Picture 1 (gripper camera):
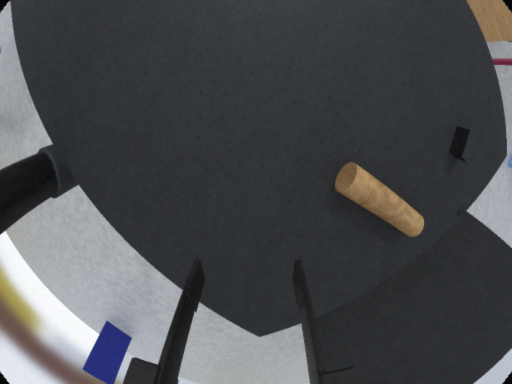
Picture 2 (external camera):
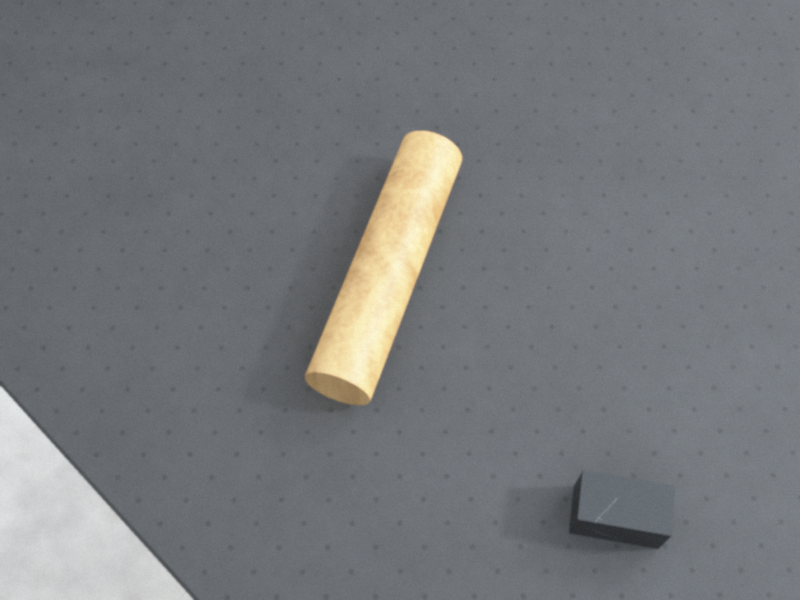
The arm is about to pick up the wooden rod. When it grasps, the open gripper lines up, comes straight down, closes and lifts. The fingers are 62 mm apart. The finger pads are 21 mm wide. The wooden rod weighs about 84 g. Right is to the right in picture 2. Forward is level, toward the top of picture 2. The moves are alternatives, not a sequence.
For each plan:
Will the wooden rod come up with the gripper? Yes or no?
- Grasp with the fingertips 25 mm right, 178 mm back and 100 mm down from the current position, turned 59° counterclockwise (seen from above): Yes
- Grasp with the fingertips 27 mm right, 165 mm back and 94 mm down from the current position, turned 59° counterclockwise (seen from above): Yes
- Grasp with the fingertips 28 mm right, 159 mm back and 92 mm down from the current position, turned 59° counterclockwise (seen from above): Yes
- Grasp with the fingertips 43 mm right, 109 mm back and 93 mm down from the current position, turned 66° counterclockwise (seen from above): Yes
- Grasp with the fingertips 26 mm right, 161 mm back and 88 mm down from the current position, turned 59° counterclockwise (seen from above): Yes
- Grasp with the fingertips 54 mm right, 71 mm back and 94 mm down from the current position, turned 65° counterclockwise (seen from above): No
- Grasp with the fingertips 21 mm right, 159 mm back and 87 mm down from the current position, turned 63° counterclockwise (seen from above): Yes
